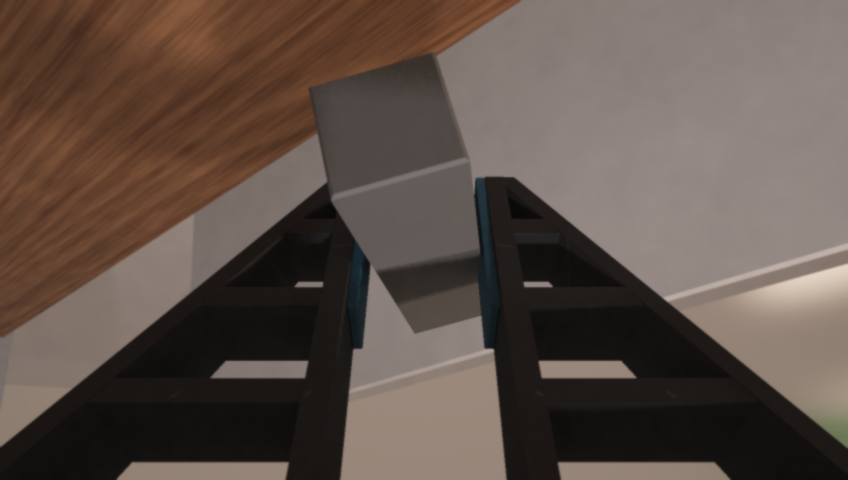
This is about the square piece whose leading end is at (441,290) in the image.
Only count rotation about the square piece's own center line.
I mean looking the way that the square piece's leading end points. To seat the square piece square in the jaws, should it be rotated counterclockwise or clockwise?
Clockwise
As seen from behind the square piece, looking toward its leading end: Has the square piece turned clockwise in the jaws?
No
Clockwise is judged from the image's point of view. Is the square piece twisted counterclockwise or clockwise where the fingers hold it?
Counterclockwise
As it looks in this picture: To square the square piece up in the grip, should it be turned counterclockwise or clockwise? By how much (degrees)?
13.8 degrees clockwise
